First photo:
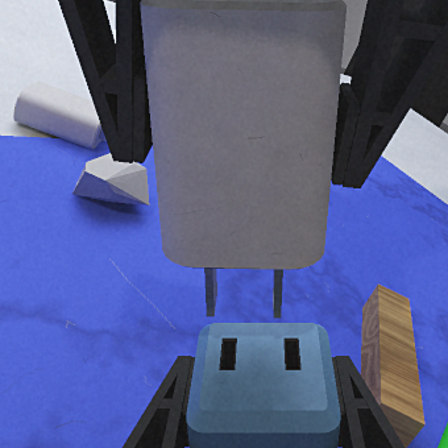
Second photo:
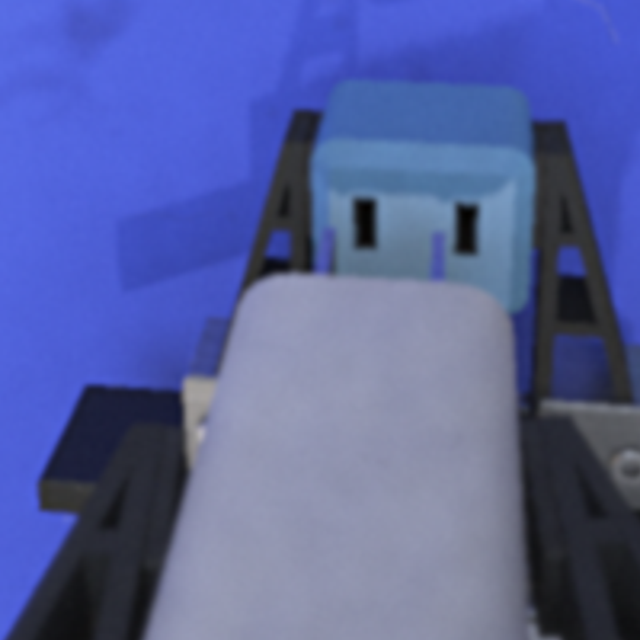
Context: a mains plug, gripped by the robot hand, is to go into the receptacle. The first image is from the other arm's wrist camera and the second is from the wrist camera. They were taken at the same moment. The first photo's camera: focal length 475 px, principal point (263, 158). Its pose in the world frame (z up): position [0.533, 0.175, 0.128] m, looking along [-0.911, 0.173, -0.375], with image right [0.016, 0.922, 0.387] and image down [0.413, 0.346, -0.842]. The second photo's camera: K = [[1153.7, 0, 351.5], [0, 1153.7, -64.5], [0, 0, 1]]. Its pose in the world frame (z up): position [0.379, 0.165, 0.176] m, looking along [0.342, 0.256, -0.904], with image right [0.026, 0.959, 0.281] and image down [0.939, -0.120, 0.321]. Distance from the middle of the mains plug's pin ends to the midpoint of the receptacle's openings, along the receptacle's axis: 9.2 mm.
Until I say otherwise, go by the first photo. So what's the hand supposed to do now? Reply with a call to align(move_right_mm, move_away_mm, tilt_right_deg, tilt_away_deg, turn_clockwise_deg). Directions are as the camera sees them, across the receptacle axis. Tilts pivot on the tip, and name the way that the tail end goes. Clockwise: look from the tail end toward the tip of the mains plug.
align(3.0, -3.2, -1, 0, 0)
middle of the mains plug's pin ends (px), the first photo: (244, 307)
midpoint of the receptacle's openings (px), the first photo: (260, 353)
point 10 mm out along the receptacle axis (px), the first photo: (260, 315)
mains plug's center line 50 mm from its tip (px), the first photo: (244, 53)
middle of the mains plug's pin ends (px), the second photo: (384, 250)
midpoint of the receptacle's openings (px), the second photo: (415, 226)
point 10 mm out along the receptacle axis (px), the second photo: (410, 277)
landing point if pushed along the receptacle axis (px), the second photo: (390, 204)
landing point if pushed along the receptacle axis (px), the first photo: (245, 341)
